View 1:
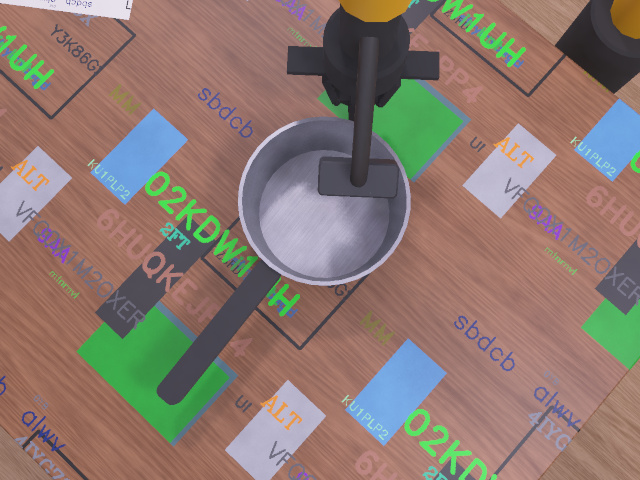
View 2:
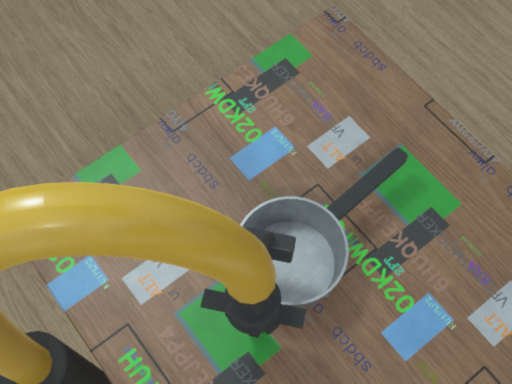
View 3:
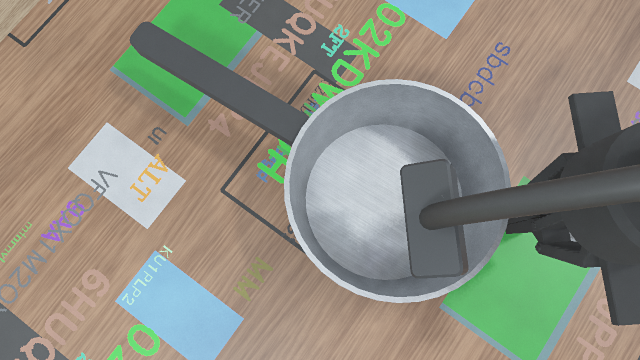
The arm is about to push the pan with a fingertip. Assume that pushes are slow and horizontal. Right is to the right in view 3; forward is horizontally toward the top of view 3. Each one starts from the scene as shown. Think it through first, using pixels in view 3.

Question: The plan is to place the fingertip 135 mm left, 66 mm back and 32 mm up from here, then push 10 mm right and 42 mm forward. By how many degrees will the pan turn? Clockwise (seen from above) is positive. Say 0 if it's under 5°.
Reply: Center of mass: [377, 189]
Path: [349, 314] to [363, 253]
Looking along the push, its line passes 2 mm left of the center of mass.
That leaves almost no lever to turn it.
Answer: 0

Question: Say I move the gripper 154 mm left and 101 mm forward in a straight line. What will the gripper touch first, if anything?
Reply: Path of the gripper's tip: [516, 224] to [320, 103]
Height above the table: 5 mm to 5 mm
After 18 mm, a finger hits the pan at [508, 169].
Answer: The pan

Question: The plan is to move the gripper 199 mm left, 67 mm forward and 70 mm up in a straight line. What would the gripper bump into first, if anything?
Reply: Path of the gripper's tip: [516, 224] to [253, 112]
Height above the table: 5 mm to 75 mm
After 18 mm, a finger hits the pan at [507, 174].
Answer: The pan
